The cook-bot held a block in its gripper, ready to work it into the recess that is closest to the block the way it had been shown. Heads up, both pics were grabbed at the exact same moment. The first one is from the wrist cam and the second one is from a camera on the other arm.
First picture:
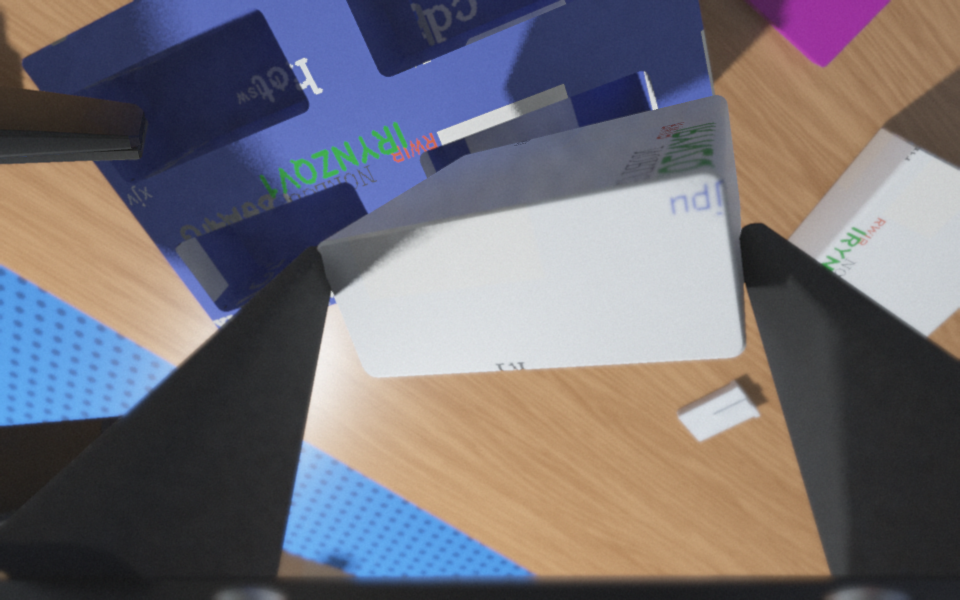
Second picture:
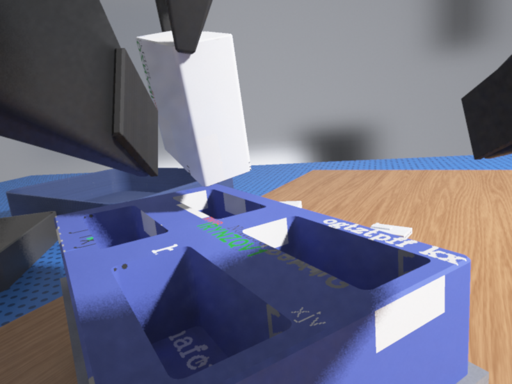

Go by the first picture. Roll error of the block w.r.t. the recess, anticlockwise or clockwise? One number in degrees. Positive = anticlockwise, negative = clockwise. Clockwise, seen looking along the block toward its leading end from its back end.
-3.3

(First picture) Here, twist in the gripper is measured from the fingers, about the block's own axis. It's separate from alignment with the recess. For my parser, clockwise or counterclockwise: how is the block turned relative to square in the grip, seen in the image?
counterclockwise

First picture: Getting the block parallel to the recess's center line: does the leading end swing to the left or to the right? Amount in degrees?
left, 15.4 degrees

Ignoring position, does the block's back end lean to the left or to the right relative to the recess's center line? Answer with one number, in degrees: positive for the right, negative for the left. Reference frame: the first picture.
-15.4

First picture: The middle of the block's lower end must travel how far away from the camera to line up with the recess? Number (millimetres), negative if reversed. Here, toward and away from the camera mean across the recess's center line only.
0.1

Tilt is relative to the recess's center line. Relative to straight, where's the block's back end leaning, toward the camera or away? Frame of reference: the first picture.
It's leaning toward the camera.

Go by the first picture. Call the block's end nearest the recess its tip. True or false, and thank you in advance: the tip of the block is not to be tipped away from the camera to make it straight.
True

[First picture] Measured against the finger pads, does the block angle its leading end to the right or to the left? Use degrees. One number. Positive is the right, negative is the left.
17.5
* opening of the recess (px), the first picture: [542, 160]
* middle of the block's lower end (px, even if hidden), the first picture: [590, 182]
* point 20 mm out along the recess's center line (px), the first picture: [544, 192]
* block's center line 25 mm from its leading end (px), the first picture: [561, 221]
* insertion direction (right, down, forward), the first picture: [0.07, -0.54, 0.84]
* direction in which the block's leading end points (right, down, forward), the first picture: [0.36, -0.43, 0.83]
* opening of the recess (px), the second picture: [214, 201]
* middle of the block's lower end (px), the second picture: [204, 158]
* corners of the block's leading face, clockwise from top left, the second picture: [165, 148], [203, 137], [251, 170], [204, 187]
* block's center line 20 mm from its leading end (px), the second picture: [195, 118]
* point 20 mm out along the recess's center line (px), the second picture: [209, 159]
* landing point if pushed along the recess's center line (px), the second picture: [208, 197]
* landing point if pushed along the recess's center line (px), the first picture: [583, 152]

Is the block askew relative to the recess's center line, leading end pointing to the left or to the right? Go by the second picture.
right

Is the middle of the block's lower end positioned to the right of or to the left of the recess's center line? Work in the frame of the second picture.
left

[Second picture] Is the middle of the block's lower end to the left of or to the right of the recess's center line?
left
